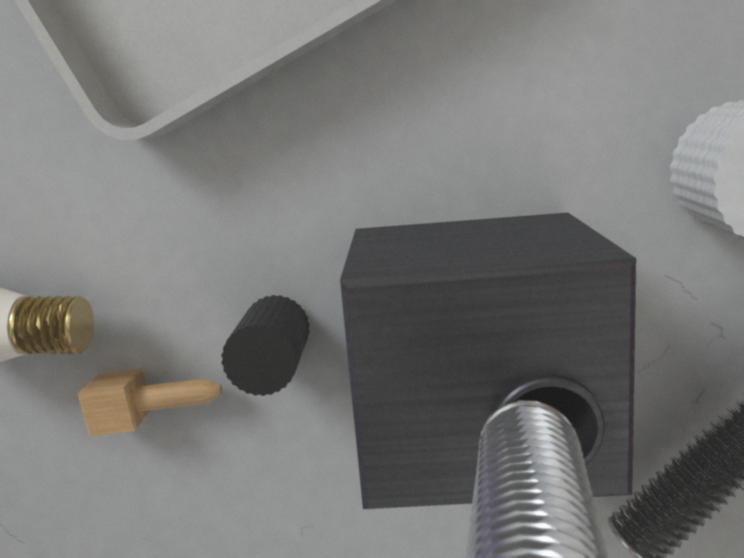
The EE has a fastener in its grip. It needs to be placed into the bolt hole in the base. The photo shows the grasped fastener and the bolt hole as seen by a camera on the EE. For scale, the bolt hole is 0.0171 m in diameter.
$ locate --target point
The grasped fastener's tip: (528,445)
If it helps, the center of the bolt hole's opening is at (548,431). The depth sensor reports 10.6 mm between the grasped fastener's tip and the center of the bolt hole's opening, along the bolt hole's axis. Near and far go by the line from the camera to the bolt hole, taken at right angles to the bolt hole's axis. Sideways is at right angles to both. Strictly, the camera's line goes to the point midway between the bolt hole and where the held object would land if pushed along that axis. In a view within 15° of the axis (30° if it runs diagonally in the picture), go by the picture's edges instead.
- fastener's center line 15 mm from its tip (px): (531,488)
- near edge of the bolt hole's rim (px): (531,390)
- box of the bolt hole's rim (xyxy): [500, 386, 597, 473]
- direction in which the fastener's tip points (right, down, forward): [0.20, -0.17, 0.97]
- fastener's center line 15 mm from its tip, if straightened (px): (548,498)
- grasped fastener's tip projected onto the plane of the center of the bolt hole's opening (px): (517,415)
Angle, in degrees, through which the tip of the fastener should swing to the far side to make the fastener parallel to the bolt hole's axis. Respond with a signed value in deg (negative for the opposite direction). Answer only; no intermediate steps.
-9
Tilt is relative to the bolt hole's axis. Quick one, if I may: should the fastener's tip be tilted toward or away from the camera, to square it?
Toward
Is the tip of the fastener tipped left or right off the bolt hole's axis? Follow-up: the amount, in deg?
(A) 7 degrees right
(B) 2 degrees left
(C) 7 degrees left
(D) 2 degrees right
A
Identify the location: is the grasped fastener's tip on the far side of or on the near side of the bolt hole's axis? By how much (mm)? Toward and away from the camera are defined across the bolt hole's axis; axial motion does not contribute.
5.0 mm to the near side
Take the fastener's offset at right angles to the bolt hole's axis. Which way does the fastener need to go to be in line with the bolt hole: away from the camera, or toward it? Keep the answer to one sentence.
It needs to go away from the camera.
